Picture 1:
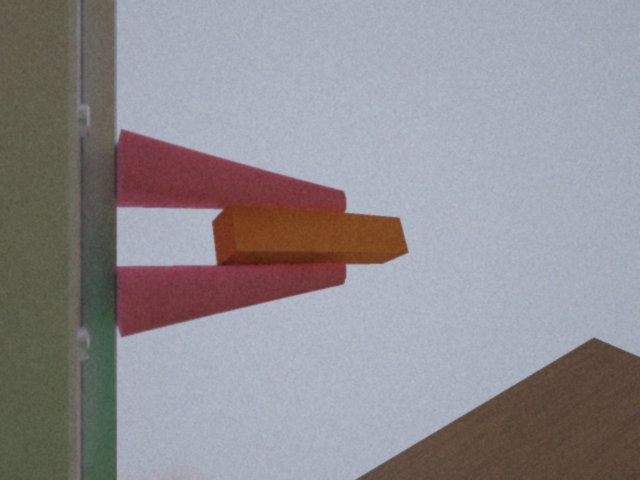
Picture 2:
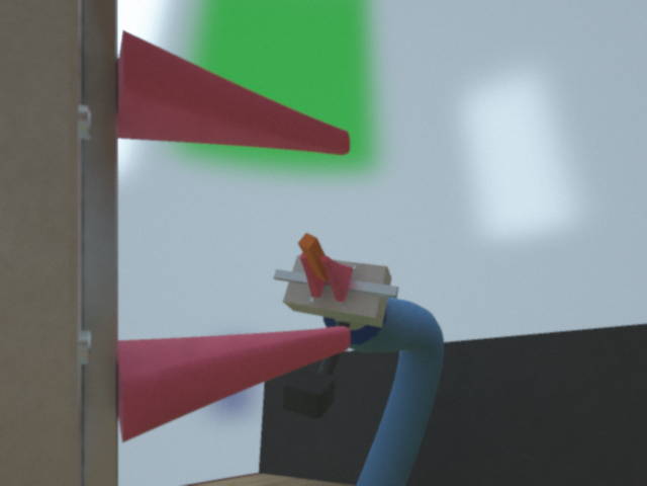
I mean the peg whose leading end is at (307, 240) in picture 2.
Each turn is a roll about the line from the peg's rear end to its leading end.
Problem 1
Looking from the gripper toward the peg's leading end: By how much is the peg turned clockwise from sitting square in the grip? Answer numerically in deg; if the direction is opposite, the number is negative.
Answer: -20
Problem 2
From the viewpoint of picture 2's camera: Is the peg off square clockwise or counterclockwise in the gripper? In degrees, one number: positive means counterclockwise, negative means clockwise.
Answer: -20
